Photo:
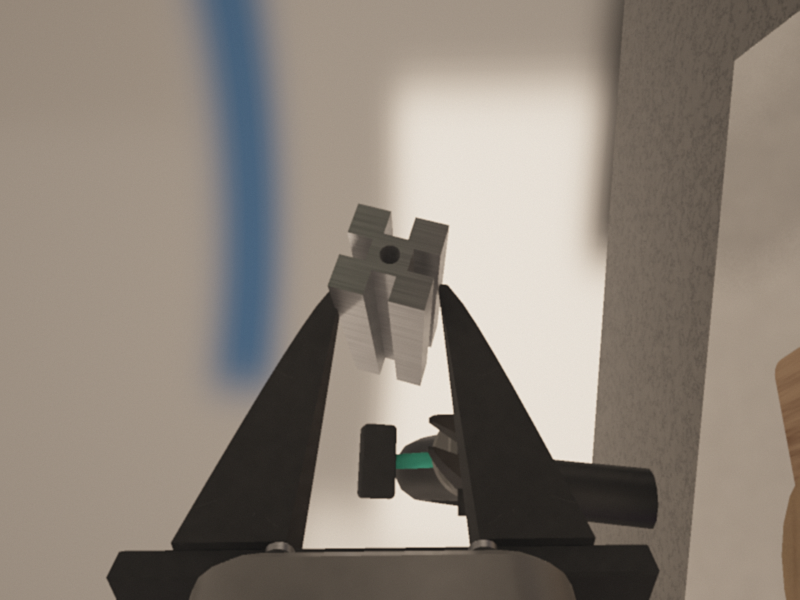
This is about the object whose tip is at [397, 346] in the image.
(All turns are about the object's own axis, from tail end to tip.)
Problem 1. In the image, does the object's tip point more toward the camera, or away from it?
away

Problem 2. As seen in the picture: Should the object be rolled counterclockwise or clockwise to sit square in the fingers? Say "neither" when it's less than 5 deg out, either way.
counterclockwise
